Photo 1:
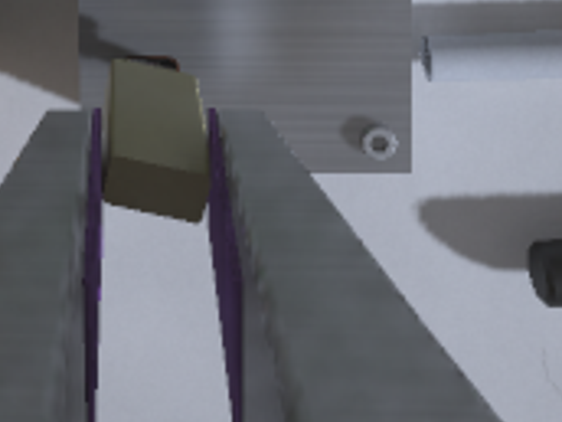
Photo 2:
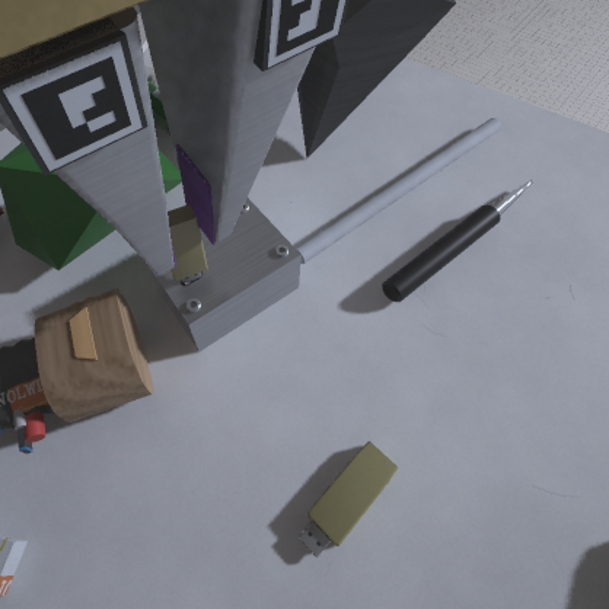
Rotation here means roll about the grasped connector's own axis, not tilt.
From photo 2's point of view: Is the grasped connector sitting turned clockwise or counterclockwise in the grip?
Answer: Clockwise
